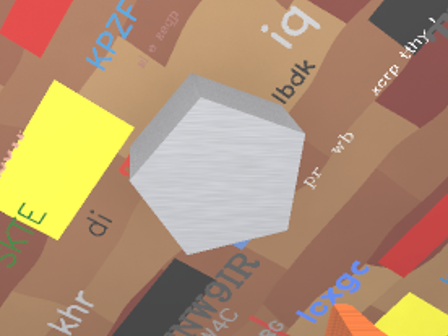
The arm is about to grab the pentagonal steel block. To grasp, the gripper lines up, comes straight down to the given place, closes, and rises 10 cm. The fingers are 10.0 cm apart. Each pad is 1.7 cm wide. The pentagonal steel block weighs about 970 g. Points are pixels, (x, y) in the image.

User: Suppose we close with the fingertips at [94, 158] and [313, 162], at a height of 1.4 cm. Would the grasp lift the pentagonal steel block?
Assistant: Yes
